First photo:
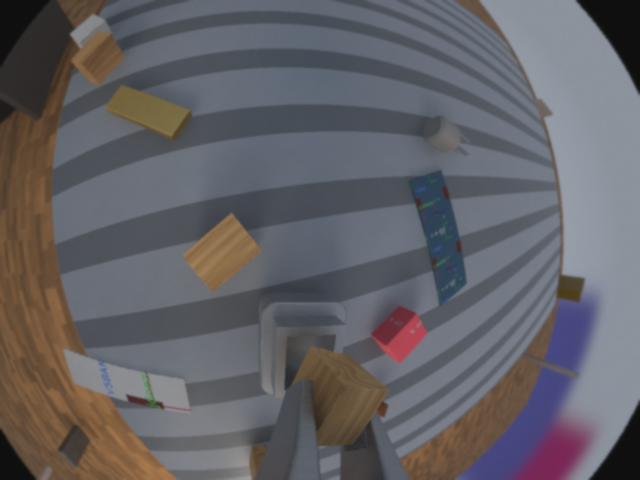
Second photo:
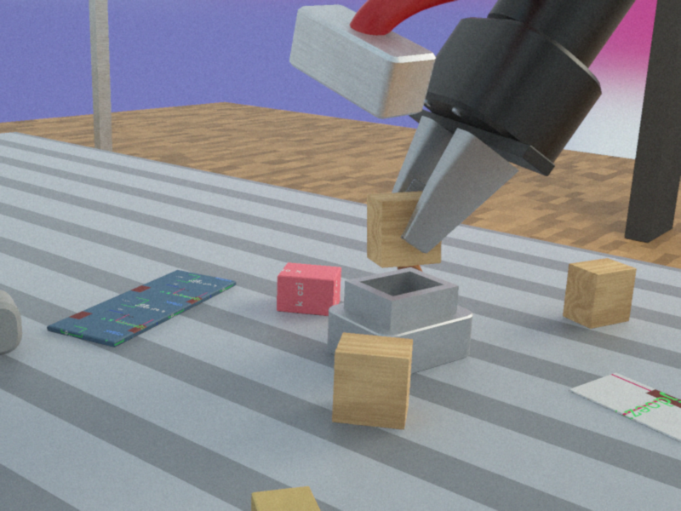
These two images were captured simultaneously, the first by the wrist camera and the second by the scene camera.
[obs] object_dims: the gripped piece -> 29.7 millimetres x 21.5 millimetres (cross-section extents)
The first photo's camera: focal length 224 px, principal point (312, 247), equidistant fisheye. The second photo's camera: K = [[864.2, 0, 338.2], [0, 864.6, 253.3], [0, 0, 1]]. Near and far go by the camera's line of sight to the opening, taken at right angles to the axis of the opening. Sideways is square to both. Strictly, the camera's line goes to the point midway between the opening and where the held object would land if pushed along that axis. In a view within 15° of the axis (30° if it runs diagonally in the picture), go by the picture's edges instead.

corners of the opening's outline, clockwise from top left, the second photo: (359, 281), (409, 271), (444, 284), (392, 296)
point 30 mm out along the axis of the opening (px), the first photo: (330, 401)
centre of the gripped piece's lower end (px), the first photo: (317, 377)
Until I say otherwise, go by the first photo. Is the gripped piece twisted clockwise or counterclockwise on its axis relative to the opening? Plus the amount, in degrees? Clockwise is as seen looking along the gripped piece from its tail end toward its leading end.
clockwise, 21°
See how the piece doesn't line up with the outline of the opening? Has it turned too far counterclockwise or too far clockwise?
clockwise
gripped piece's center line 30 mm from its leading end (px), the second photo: (404, 198)
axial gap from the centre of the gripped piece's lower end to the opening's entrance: 11.2 mm
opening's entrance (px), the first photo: (309, 364)
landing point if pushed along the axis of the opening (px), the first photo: (310, 365)
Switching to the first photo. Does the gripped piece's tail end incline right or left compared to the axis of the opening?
right
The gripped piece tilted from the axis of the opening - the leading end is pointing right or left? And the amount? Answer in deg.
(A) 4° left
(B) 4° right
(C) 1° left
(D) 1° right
A
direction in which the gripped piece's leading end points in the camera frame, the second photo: [0.01, 0.97, 0.23]
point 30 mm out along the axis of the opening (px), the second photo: (405, 222)
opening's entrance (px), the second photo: (401, 283)
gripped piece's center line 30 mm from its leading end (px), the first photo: (348, 418)
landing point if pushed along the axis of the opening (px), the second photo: (401, 282)
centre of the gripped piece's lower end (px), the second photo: (403, 260)
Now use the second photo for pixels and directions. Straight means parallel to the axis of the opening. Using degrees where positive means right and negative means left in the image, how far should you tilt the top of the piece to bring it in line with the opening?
3°
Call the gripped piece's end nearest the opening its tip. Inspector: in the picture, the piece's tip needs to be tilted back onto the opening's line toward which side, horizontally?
Left
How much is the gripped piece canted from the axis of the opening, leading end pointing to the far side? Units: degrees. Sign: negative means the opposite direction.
-3
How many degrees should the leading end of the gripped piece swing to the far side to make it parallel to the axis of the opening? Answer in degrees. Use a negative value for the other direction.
+3
